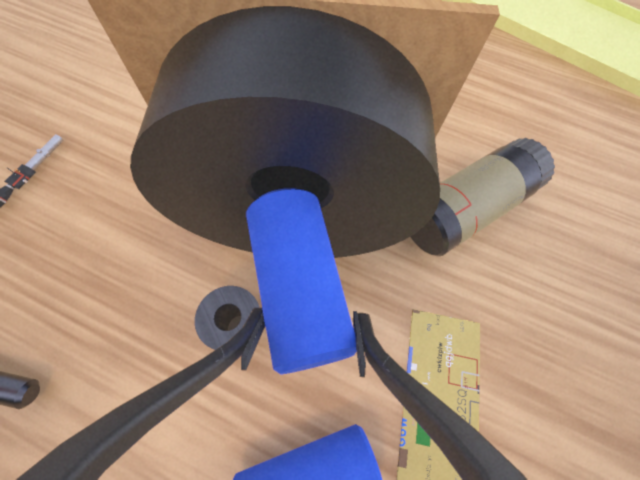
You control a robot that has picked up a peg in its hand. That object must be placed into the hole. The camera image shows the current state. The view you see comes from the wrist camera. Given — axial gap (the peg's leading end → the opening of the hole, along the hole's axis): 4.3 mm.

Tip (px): x=282, y=206
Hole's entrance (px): x=290, y=192
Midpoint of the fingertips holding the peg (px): x=311, y=313
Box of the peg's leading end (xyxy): [250, 188, 312, 221]
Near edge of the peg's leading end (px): x=283, y=188
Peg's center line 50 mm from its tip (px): x=309, y=326
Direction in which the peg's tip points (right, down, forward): [-0.23, -0.89, 0.39]
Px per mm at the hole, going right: 2.5
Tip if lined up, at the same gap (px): x=289, y=201
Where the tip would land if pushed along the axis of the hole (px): x=283, y=197
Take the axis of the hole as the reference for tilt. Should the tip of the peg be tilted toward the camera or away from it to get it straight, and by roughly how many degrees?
Toward the camera, 2.6°
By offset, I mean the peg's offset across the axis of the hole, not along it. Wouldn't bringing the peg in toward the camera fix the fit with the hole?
Yes
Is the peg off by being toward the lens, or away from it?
Away from the lens, 4.9 mm.
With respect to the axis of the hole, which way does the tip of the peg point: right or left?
Left
